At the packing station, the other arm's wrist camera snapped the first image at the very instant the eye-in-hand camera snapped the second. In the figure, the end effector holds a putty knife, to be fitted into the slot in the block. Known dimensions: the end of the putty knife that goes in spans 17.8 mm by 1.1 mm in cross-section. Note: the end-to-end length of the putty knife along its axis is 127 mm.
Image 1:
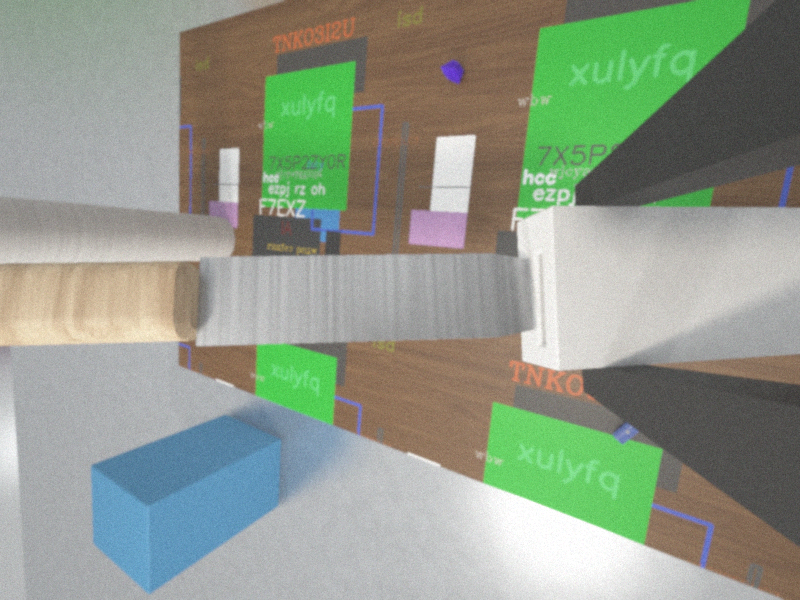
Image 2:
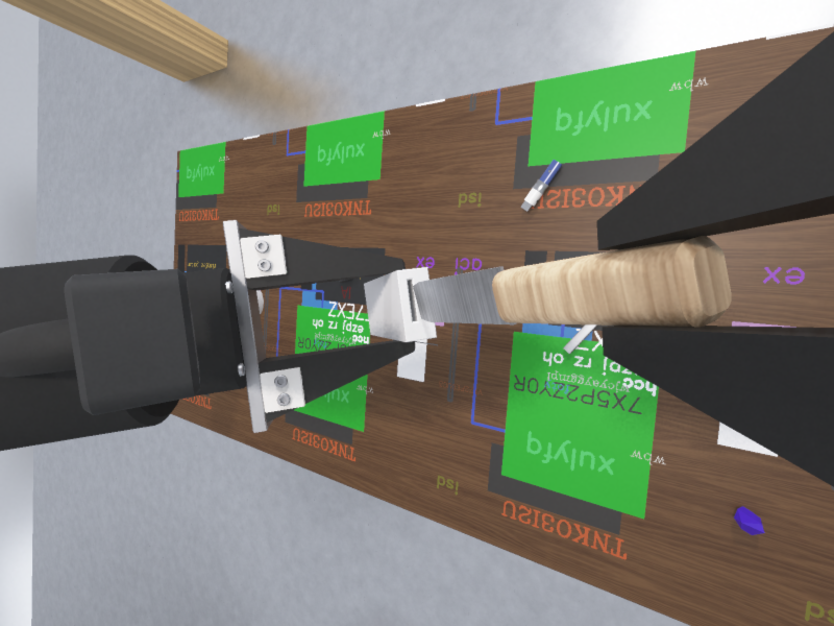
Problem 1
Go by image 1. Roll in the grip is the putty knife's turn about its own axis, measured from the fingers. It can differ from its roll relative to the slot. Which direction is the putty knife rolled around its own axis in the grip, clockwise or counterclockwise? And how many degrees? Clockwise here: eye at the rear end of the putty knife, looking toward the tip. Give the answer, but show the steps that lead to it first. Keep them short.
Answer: Across its tip, its midline runs from (527, 260) to (533, 329)
Square in the fingers, that would run from (531, 258) to (530, 329)
So it's rolled about 13° counterclockwise
Final answer: Counterclockwise, 13°

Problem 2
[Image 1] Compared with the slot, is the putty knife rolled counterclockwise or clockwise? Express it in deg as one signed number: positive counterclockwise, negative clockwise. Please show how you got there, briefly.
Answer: Across its tip, its midline runs from (527, 260) to (533, 329)
Matched to the slot, that would run from (529, 259) to (531, 329)
So it's rolled about 8° counterclockwise
Final answer: 8

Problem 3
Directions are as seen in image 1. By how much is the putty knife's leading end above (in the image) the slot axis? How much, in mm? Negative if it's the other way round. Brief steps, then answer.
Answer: Tip at (530, 294), slot at (540, 298)
Gap along the axis ≈ 1.1 mm
Pushed straight in, it lands at (535, 294)
Its miss has a component of 4.6 px up in the image
Scale that way ≈ 4.75 px/mm
Offset = 4.6 / 4.75 = 1.0 mm
Final answer: 1.0

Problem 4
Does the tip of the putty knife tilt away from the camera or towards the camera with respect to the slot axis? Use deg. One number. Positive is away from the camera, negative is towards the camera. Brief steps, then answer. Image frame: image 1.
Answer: If it were straight, the putty knife would be seen about 62° from end-on
It's seen about 68° from end-on
Its rear end leans 68 - 62 = 6° away from the camera, so its tip points towards the camera
Final answer: -6

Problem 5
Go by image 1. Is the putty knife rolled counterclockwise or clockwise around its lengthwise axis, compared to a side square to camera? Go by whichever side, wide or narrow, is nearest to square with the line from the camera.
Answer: Counterclockwise

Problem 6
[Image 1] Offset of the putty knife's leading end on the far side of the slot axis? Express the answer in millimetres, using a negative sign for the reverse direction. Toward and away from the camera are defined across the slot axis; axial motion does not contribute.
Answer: 1.8

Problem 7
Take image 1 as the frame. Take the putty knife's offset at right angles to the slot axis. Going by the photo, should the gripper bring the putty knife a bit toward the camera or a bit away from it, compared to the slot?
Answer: A bit toward the camera, 1.8 mm.
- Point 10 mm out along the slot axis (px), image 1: (494, 300)
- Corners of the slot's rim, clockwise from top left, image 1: (535, 253), (540, 252), (544, 344), (539, 343)
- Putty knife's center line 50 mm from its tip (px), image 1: (291, 299)
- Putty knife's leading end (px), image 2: (417, 302)
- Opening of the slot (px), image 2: (412, 300)
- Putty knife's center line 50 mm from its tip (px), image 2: (476, 297)
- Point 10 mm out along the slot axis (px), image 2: (419, 299)
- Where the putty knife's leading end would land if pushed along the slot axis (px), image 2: (416, 302)
